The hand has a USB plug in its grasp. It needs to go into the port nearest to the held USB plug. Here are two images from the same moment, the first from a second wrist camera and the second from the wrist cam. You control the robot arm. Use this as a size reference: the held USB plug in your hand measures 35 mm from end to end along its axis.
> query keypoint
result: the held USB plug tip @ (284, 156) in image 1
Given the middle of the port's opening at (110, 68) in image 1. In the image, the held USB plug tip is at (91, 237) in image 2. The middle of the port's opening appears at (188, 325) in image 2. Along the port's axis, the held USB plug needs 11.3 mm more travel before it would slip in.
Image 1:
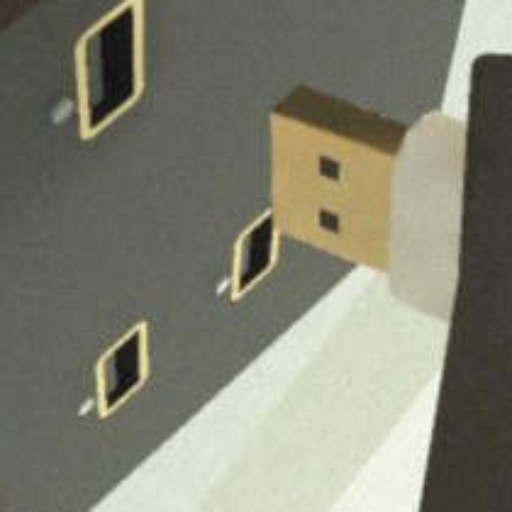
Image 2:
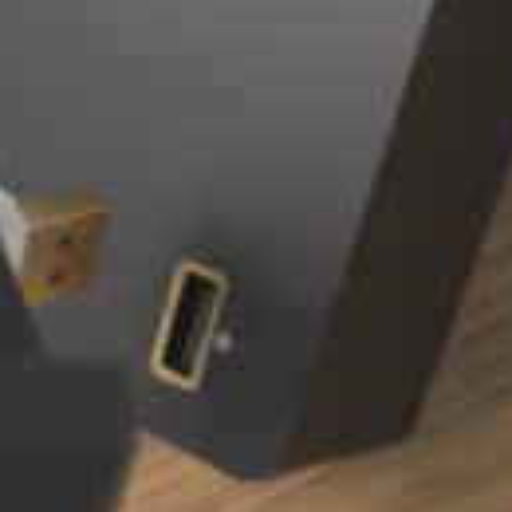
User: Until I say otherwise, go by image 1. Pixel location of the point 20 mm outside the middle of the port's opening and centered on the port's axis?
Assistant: (301, 232)

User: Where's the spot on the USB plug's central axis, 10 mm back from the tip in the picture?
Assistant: (390, 198)

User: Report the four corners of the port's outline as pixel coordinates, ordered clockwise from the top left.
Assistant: (83, 40), (132, 1), (134, 94), (89, 131)

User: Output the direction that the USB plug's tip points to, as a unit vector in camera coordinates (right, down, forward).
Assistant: [-0.87, -0.38, 0.31]

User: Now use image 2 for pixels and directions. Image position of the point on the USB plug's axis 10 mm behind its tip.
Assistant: (16, 257)

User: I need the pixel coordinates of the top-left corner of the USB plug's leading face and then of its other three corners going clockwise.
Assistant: (90, 182), (113, 205), (91, 289), (70, 266)

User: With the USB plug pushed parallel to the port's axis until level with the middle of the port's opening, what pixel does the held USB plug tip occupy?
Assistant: (153, 232)

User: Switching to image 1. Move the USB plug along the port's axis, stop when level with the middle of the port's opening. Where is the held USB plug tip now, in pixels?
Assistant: (184, 71)

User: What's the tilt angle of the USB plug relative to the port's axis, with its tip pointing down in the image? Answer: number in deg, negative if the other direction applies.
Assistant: +17

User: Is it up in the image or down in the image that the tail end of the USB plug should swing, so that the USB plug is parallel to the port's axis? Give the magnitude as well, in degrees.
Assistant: 17 degrees down

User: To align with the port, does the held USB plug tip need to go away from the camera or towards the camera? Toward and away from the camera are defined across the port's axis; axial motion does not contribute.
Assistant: Towards

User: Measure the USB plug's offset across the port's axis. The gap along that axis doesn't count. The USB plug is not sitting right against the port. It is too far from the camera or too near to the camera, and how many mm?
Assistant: Too far from the camera, by 11.3 mm.

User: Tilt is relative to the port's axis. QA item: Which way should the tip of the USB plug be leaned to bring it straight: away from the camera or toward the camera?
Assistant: The tip should be leaned 9° toward the camera.

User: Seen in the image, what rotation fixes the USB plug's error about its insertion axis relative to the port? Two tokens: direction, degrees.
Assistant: anticlockwise 15

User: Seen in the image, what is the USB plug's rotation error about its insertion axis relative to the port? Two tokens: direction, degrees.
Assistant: clockwise 15

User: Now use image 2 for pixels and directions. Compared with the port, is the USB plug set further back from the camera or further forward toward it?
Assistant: Further back

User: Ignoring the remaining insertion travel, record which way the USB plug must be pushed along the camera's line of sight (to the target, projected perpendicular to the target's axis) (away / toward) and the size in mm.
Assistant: Toward, 3.7 mm

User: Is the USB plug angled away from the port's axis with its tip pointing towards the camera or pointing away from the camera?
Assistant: Towards

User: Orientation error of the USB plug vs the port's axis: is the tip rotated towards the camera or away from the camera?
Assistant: Towards
